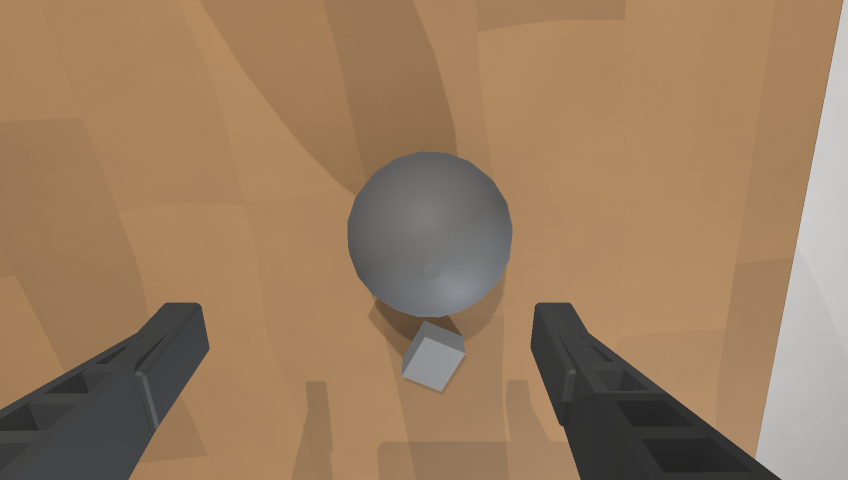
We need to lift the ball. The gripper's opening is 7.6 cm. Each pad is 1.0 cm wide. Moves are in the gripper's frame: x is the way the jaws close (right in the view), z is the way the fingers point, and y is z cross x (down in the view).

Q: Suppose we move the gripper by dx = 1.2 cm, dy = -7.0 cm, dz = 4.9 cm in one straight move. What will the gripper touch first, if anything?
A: Nothing
